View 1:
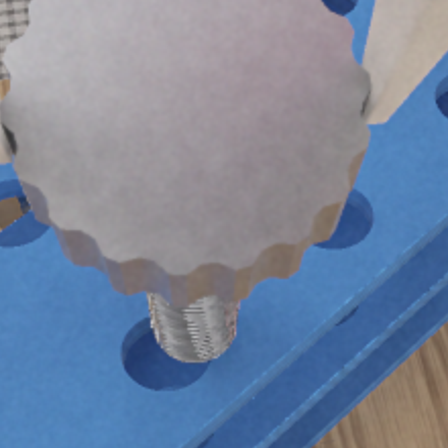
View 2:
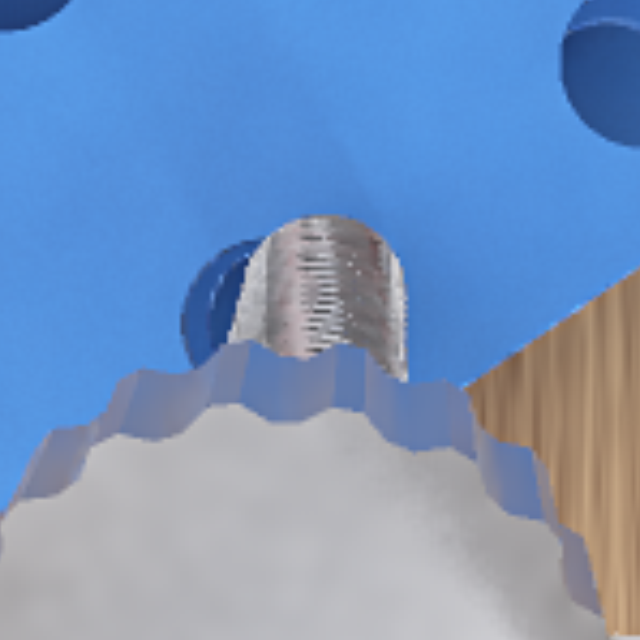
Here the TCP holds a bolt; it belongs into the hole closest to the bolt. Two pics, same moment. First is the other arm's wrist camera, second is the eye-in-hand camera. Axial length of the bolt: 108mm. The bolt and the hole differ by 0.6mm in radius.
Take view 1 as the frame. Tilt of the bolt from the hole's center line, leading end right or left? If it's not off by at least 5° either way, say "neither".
neither
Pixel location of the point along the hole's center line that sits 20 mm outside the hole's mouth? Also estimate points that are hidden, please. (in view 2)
(256, 326)
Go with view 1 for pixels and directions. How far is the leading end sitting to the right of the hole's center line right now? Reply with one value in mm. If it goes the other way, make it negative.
+7.1
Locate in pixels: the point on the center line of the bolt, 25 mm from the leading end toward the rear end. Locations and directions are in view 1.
(193, 291)
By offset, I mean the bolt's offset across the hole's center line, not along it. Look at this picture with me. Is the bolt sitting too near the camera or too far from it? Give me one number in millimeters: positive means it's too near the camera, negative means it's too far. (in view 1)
-4.7 mm
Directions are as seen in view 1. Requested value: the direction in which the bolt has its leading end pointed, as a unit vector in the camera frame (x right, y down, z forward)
[-0.08, 0.19, 0.98]
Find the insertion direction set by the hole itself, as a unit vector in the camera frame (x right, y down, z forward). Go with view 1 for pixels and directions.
[-0.03, 0.46, 0.89]
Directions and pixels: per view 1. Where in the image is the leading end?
(194, 324)
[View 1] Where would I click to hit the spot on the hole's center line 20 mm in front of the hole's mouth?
(159, 304)
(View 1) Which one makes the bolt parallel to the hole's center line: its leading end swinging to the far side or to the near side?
Near side
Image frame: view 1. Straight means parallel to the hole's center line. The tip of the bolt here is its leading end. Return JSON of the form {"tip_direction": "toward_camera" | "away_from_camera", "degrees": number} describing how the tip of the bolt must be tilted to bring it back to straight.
{"tip_direction": "toward_camera", "degrees": 16.7}
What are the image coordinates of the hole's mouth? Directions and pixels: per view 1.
(166, 351)
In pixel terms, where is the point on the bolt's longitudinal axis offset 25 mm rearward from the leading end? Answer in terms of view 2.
(318, 353)
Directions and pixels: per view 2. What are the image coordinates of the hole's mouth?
(266, 324)
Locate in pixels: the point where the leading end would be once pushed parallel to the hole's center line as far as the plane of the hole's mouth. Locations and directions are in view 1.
(194, 330)
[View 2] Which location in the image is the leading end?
(325, 289)
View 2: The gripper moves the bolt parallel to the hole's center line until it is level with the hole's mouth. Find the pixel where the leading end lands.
(326, 289)
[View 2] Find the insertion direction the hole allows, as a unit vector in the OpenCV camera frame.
[0.00, -0.05, 1.00]
